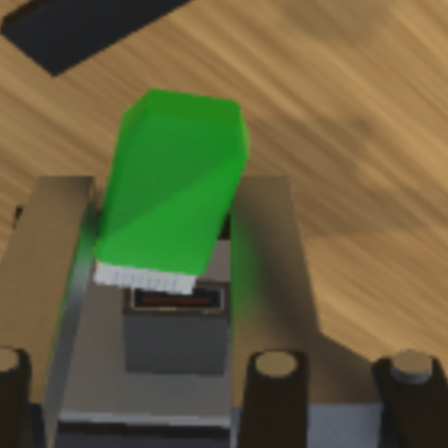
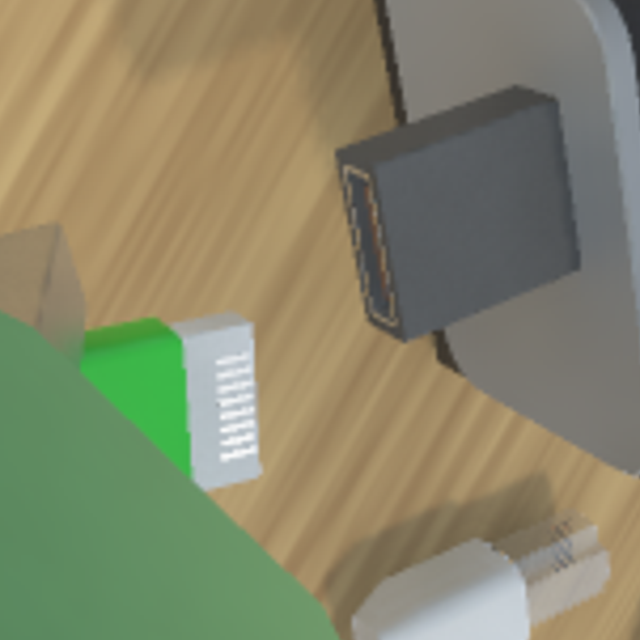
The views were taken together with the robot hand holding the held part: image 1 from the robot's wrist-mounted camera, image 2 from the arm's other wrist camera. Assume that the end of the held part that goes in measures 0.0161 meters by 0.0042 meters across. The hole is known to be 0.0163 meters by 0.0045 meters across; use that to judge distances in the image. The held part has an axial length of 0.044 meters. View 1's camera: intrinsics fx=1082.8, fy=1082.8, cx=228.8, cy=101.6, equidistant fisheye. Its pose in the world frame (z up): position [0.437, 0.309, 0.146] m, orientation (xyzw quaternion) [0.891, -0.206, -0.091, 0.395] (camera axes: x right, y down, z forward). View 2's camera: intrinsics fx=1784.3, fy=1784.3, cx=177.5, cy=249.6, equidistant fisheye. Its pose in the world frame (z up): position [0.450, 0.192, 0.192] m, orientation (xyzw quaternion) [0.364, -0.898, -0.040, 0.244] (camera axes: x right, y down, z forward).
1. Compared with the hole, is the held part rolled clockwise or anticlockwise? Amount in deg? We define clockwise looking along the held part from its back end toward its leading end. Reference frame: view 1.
0 deg
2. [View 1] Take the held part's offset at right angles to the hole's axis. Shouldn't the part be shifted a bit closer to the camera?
No
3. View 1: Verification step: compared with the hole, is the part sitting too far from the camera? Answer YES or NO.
NO
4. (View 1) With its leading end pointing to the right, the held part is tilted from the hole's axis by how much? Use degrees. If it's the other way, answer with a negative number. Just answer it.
-9
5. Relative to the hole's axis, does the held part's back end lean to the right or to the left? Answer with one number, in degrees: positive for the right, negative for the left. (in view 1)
9
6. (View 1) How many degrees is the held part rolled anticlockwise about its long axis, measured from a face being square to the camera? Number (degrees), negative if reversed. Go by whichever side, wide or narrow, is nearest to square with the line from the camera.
11
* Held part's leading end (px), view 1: (143, 278)
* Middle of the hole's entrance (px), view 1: (177, 297)
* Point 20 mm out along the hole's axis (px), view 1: (179, 236)
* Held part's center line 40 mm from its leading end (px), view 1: (188, 123)
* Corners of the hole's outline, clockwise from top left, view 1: (133, 286), (221, 289), (220, 309), (132, 306)
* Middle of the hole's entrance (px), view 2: (370, 246)
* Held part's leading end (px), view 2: (247, 394)
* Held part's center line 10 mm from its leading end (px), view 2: (152, 416)
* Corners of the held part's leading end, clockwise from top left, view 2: (233, 309), (253, 322), (261, 478), (242, 462)
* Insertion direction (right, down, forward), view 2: [0.89, -0.33, 0.32]
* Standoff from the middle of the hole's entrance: 20 mm
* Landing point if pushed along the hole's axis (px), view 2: (425, 321)
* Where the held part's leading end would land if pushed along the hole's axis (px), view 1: (144, 339)
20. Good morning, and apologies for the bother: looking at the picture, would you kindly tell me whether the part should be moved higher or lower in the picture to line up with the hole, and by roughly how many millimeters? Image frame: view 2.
Higher, by 9 mm
